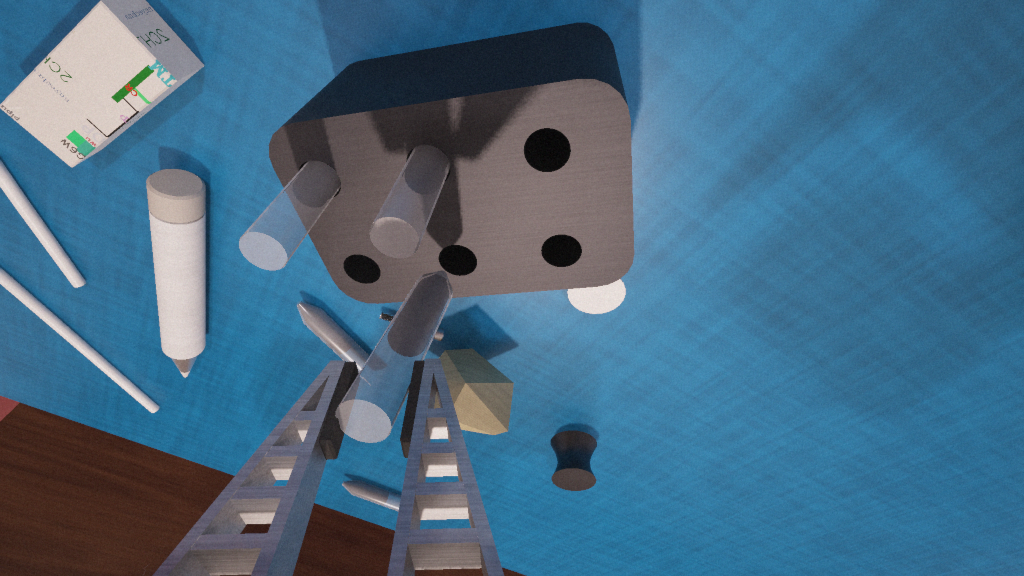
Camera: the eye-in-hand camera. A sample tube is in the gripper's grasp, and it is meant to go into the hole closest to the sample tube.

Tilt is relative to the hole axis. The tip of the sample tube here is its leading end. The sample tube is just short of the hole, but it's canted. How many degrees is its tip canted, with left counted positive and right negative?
-5°
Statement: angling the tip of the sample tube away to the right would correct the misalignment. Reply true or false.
false
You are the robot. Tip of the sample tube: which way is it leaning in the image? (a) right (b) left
a
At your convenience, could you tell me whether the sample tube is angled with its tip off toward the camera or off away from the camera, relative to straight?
Away
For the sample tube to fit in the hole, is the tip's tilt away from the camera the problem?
Yes
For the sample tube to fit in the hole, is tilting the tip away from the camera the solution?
No
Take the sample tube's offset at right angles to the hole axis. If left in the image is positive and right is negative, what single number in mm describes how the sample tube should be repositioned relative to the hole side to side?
-3 mm
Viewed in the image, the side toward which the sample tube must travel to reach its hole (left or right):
Right
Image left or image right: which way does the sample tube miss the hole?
Image left
